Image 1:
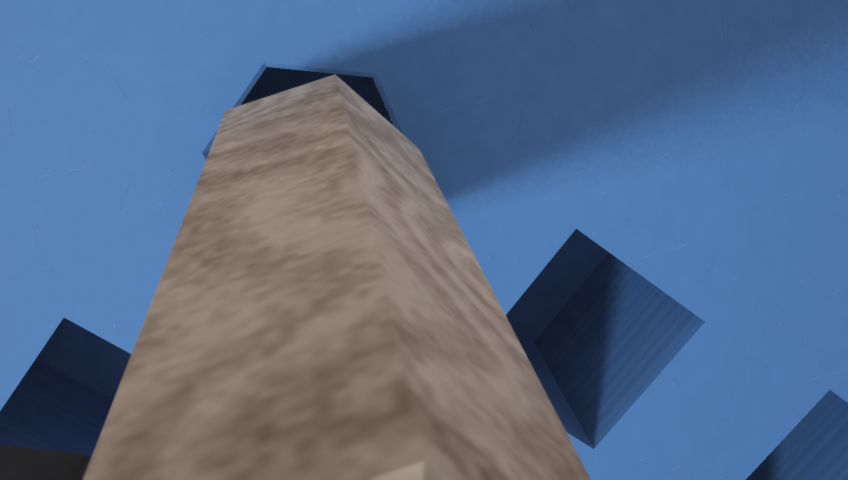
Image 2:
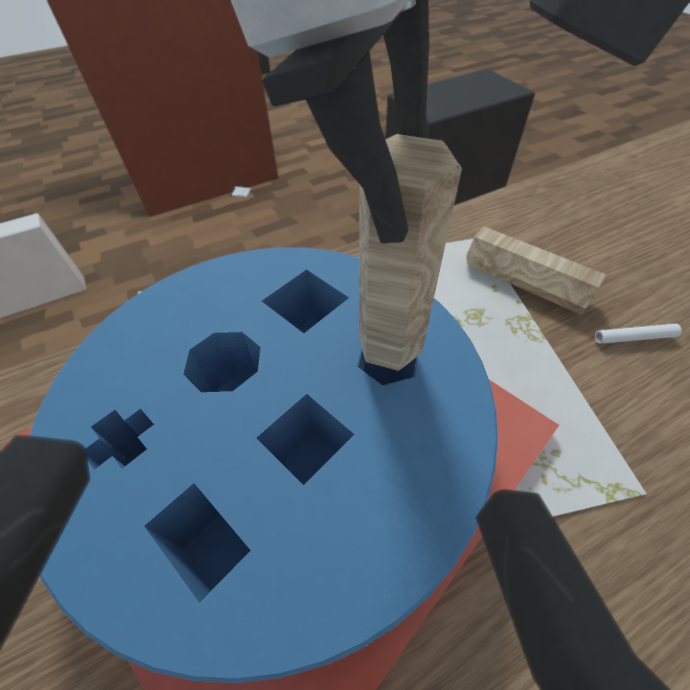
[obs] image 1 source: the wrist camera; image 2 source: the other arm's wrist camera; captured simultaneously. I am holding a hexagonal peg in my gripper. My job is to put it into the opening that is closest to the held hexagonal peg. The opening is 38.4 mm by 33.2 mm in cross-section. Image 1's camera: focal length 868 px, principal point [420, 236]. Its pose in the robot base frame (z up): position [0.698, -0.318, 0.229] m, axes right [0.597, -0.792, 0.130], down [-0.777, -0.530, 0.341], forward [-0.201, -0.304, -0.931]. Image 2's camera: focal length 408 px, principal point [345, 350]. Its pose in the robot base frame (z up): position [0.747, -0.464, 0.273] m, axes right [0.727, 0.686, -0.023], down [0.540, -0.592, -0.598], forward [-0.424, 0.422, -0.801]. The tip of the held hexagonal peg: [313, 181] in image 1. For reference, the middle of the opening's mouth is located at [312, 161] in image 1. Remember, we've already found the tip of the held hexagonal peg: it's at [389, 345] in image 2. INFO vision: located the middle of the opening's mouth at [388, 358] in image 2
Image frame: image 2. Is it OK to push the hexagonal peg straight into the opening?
Not yet. Turn the hexagonal peg 24° clockwise, as seen from its back end. Then slide it straight in.
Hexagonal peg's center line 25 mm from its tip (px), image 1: [316, 229]
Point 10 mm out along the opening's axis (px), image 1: [313, 176]
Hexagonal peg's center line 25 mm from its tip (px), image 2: [392, 316]
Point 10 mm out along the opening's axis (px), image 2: [389, 348]
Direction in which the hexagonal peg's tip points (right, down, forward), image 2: [0.02, 0.60, 0.80]
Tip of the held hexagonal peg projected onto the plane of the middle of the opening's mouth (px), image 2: [388, 358]
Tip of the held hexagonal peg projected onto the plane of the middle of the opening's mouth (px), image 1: [312, 161]
